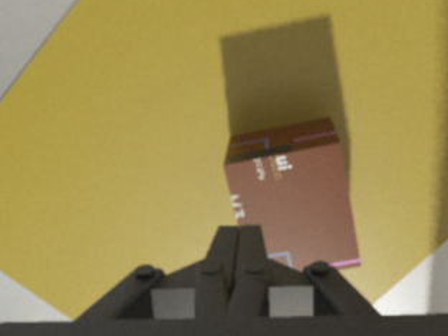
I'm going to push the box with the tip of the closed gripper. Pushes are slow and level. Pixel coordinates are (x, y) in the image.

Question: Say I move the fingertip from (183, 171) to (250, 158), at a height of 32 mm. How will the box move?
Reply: It slides, and turns clockwise by about 30° (seen from above).
